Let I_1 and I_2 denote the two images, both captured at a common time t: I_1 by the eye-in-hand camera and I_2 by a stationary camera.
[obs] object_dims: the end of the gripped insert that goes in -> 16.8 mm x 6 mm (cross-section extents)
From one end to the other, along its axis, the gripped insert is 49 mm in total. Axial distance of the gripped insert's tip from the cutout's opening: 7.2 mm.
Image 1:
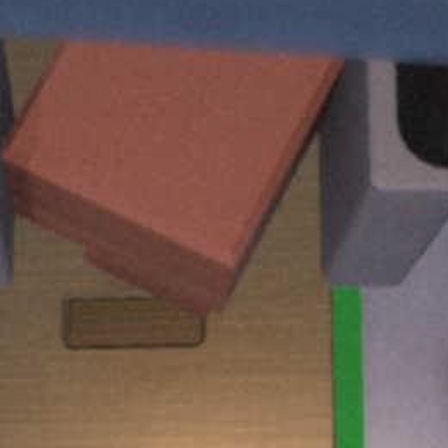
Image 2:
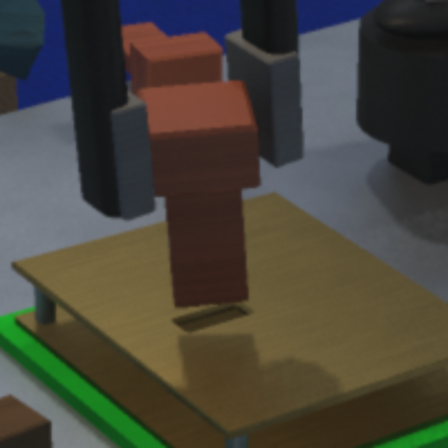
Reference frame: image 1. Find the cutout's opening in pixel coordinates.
(133, 318)
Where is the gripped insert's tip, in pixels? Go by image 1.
(155, 270)
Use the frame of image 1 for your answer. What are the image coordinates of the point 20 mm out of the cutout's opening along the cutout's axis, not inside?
(120, 274)
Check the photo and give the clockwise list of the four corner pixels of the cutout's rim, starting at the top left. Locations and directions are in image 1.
(67, 297), (199, 293), (199, 340), (67, 343)
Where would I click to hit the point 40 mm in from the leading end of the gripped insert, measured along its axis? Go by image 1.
(170, 136)
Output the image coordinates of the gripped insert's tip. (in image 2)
(210, 299)
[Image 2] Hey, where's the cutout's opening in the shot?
(212, 316)
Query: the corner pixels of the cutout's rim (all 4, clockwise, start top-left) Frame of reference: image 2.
(174, 320), (236, 301), (251, 312), (188, 331)
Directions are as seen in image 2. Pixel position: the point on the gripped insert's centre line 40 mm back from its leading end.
(199, 143)
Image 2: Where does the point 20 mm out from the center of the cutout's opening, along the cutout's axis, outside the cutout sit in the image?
(212, 238)
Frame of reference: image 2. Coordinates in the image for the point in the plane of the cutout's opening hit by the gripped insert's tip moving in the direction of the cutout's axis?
(210, 326)
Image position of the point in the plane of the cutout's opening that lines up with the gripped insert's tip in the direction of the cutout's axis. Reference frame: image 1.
(158, 287)
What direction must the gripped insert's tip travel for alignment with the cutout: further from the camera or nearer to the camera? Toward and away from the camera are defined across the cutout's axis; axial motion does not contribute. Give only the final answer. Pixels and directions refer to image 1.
nearer
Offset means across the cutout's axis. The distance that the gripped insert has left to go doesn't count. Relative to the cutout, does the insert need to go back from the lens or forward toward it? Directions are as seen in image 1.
Forward toward the lens, 3.4 mm.
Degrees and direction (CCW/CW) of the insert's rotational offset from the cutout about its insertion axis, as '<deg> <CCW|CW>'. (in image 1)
27 CW
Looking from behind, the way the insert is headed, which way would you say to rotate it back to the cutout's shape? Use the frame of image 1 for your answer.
Counterclockwise.
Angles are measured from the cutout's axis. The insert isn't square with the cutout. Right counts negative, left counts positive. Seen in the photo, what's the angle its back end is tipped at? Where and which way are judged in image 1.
-5°
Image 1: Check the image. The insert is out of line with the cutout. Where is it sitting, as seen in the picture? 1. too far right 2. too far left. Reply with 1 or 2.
1
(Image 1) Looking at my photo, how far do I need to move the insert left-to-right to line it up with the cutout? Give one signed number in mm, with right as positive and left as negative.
-4.0 mm
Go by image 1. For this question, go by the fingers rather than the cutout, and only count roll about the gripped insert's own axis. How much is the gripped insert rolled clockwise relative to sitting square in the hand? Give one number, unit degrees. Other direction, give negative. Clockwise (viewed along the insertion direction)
+27
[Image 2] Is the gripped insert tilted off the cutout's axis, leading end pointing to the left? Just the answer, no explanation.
no
